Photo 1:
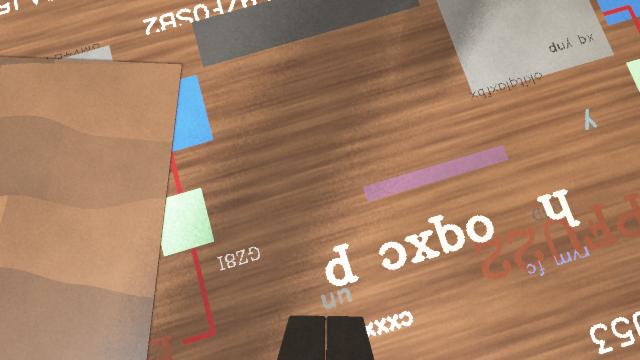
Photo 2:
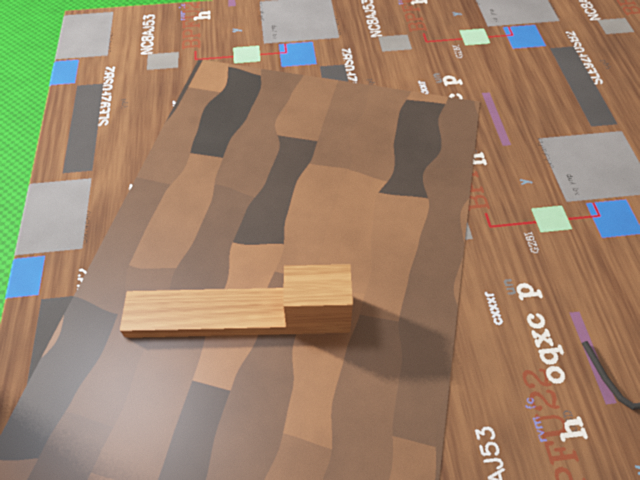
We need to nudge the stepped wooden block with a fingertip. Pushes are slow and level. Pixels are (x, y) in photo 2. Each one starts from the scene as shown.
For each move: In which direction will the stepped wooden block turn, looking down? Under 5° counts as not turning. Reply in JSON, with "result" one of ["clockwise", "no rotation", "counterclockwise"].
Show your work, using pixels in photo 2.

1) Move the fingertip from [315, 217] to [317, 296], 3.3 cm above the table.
Center of mass: [271, 305]
Looking along the push, its line passes 3.1 cm left of the center of mass.
Pushing on the left turns it clockwise.
Answer: {"result": "clockwise"}

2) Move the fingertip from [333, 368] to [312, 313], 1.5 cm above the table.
Center of mass: [271, 305]
Looking along the push, its line passes 2.3 cm right of the center of mass.
Pushing on the right turns it counterclockwise.
Answer: {"result": "counterclockwise"}
